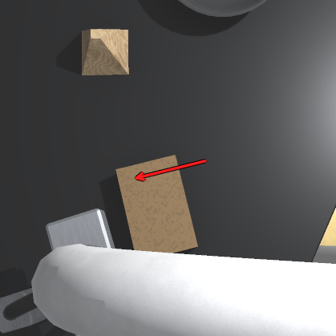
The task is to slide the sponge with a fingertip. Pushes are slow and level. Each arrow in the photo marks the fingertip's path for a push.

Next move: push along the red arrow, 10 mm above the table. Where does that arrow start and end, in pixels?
From [205, 160] to [136, 177]

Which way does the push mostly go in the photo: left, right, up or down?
left

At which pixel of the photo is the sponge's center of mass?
[157, 208]

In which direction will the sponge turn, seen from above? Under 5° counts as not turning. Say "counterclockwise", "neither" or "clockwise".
counterclockwise
